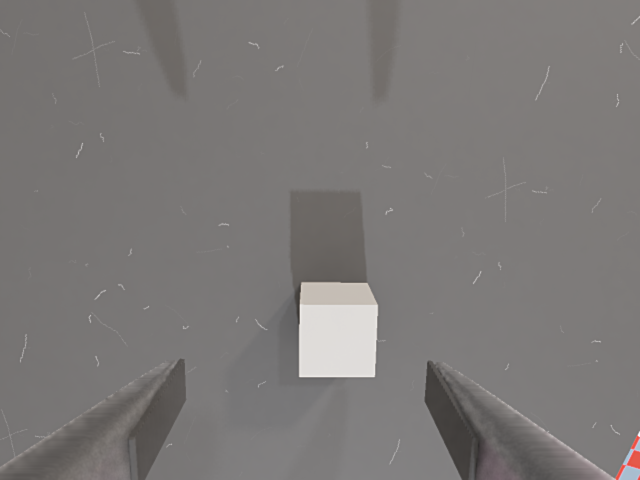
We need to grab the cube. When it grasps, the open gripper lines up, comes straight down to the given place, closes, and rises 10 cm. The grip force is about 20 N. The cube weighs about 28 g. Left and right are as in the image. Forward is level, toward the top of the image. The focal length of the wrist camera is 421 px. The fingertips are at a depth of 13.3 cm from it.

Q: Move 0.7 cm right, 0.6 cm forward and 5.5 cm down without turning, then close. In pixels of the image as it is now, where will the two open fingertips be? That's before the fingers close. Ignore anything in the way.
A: [237, 302] and [409, 304]

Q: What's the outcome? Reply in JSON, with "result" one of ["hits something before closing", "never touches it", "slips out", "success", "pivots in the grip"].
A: {"result": "success"}

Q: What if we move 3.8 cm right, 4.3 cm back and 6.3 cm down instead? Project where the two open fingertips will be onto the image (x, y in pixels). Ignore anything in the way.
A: [308, 394] and [464, 395]

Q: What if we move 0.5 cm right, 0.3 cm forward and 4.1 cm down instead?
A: [227, 320] and [412, 322]

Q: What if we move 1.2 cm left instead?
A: [148, 379] and [389, 381]

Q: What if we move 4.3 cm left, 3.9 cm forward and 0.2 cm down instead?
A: [35, 256] and [289, 260]

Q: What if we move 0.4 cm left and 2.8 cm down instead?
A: [196, 341] and [395, 343]

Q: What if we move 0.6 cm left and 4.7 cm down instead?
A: [204, 323] and [383, 324]
